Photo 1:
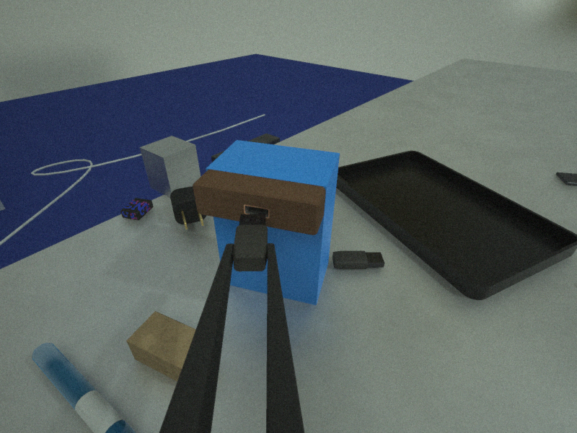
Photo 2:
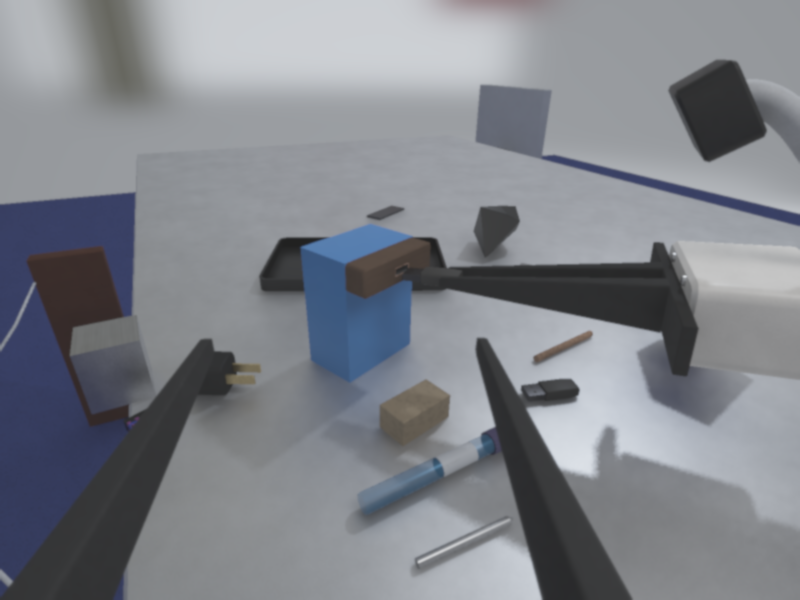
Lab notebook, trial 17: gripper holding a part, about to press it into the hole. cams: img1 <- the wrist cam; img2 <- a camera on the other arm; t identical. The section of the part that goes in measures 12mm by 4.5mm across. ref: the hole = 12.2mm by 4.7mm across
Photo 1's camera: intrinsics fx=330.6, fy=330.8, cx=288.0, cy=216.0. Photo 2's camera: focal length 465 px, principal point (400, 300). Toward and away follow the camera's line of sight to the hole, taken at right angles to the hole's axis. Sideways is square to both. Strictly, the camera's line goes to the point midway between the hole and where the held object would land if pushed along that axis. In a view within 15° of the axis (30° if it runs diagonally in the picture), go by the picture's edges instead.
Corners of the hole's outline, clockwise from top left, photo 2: (395, 269), (407, 263), (407, 270), (395, 276)
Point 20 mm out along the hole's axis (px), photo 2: (426, 278)
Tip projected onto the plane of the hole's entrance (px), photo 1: (255, 214)
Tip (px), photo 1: (253, 217)
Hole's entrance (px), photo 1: (256, 211)
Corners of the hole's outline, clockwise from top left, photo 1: (244, 205), (268, 209), (268, 217), (245, 213)
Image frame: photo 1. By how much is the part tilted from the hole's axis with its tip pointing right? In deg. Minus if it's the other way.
-14
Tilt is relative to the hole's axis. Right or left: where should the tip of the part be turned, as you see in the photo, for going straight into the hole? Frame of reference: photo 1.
right
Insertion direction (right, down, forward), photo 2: [-0.76, -0.31, 0.57]
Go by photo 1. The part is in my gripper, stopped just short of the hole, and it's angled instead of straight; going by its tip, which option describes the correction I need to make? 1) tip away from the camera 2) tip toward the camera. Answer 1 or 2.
2
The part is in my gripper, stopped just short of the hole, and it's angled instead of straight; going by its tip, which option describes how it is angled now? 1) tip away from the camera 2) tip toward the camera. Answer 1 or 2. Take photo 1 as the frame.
1
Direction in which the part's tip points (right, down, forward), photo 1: [-0.05, -0.51, 0.86]
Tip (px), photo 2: (405, 273)
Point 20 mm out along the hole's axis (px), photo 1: (240, 236)
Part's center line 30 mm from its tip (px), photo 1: (250, 256)
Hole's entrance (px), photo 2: (401, 269)
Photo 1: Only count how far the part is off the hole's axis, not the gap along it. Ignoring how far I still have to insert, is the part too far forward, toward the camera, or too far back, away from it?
It's too far back.
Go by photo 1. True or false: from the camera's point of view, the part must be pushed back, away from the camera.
False
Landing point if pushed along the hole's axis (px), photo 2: (401, 272)
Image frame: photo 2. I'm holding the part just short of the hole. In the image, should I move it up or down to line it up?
up
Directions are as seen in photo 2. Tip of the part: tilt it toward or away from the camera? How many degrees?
Away, 15°
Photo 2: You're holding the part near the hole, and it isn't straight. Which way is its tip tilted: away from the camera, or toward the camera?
toward
